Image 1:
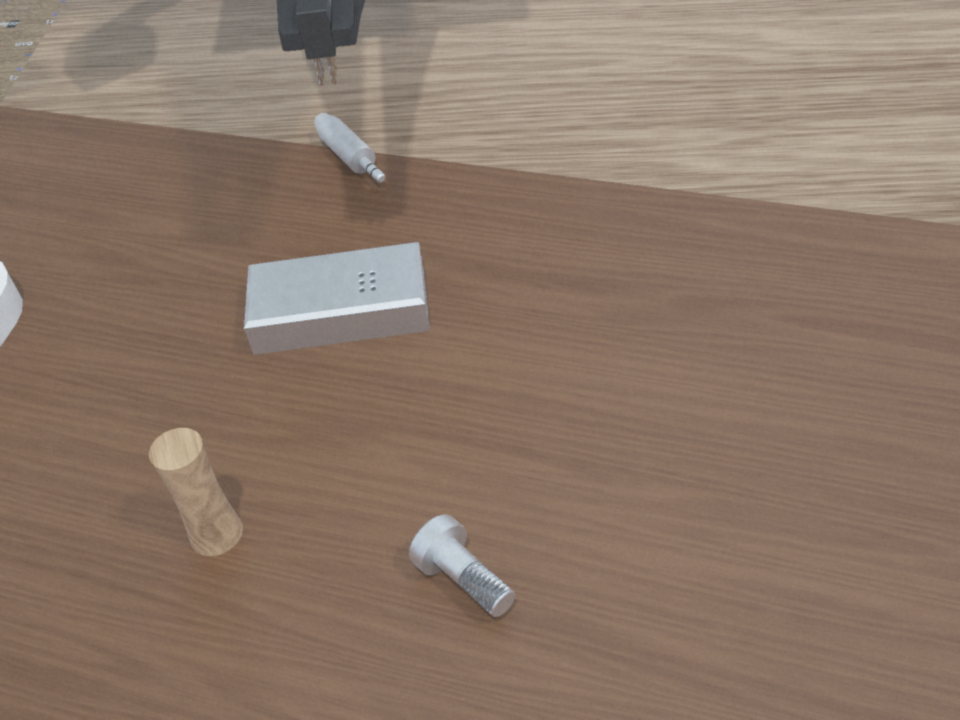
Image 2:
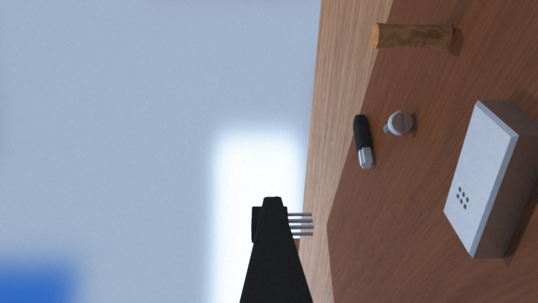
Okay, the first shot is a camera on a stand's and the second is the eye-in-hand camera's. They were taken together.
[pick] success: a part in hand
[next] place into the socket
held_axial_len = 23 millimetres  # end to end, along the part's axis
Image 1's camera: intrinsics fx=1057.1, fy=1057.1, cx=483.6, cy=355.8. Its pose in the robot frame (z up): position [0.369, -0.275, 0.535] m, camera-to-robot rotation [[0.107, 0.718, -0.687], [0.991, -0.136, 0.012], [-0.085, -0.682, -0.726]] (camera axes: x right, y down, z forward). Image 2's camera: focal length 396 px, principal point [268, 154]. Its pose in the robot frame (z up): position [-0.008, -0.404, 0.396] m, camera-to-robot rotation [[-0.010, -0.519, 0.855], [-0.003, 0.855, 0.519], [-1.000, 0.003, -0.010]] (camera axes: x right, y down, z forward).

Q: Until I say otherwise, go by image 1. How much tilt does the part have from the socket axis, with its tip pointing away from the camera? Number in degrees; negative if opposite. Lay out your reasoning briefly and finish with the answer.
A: If it were straight, the part would be seen about 59° from end-on
It's seen about 59° from end-on
Its tail end leans 59 - 59 = 0°
=> 0
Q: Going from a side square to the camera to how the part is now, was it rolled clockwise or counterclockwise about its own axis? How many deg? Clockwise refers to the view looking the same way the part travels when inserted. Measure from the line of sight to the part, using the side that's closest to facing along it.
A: clockwise, 7°
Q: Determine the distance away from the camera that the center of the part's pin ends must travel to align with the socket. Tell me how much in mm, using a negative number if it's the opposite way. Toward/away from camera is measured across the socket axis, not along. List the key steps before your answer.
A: Image 1: tip at [328, 77], socket at [367, 281]
Image 2: tip at [312, 224], socket at [462, 198]
Let g be the gap along the axis, d the offset away from image 1's camera, and s the offset to the right in image 1
s ≈ 1.9 mm
In image 1 it looks 57.7 mm out along the axis: 0.75 g + 0.66 d = 57.7
In image 2 it looks 51.4 mm out along the axis: 0.9 g - 0.38 d + 0.23 s = 51.4
Solving: g = 63.2 mm, d = 15.6 mm
=> -15.6
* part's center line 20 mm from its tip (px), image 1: [313, 11]
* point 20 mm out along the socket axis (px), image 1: [356, 232]
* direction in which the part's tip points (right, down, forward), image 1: [0.08, 0.68, 0.73]
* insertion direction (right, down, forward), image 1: [0.08, 0.68, 0.73]
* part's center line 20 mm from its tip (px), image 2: [259, 224]
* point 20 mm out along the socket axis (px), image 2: [413, 198]
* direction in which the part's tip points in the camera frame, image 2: [1.00, 0.00, 0.01]
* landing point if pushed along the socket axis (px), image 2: [479, 223]
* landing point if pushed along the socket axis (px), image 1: [366, 249]
